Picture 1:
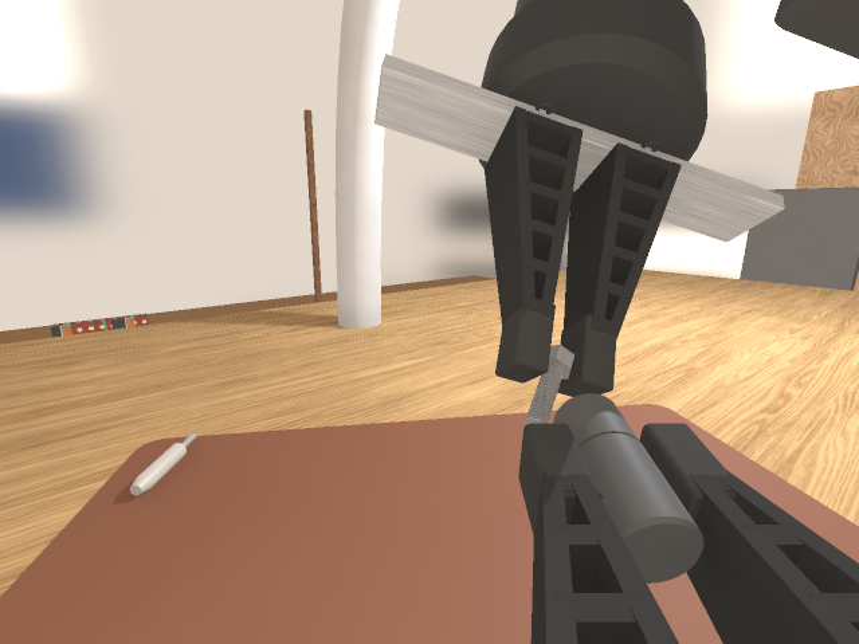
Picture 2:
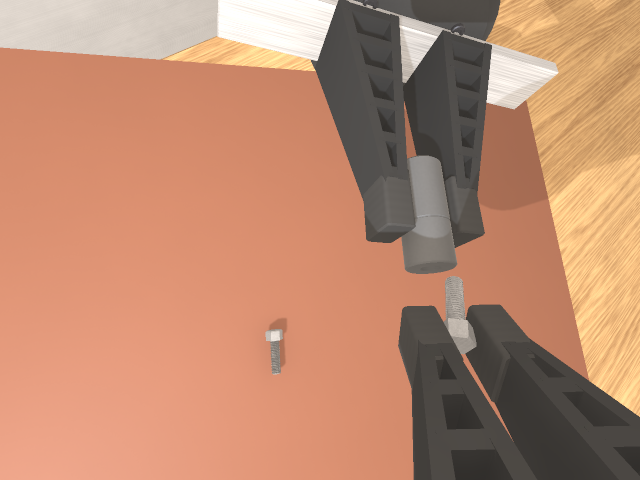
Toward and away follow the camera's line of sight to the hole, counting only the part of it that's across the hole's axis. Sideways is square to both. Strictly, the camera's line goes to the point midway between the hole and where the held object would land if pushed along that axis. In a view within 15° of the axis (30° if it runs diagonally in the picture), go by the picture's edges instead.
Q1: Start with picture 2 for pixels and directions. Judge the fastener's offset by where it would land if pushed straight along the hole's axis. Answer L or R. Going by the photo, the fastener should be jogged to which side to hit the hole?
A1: L

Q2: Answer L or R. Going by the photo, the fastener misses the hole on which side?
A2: R

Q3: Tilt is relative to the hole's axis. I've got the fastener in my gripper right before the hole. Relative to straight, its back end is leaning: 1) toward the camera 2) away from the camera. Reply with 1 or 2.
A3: 1

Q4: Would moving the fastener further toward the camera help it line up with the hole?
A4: Yes

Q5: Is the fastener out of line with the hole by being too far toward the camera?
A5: No

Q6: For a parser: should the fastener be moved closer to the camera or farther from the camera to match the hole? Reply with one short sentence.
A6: It should be moved closer to the camera.

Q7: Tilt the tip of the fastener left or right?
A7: Left

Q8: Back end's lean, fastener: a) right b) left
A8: b

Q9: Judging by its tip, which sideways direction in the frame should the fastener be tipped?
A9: Left
